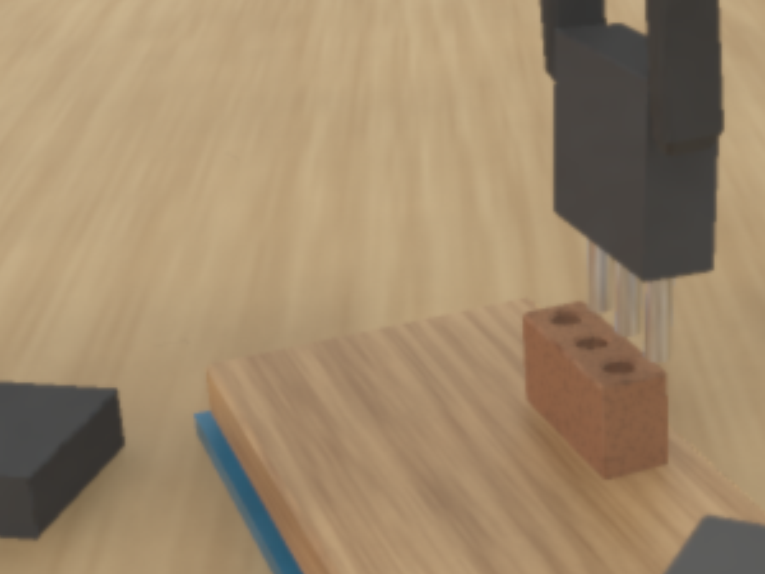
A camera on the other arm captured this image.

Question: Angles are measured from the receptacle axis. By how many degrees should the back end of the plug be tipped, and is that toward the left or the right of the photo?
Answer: 2.5°, toward the left.
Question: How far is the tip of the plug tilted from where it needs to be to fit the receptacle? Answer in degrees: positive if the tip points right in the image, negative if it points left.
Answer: -2.5°
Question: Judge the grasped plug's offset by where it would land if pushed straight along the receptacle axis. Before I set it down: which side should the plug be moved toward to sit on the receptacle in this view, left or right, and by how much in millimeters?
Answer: Left, 4 millimeters
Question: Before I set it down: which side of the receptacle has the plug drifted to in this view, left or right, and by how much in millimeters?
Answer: Right, 4 millimeters
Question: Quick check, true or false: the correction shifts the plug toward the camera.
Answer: False
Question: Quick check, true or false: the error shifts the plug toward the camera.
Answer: True
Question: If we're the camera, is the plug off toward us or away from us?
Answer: toward us
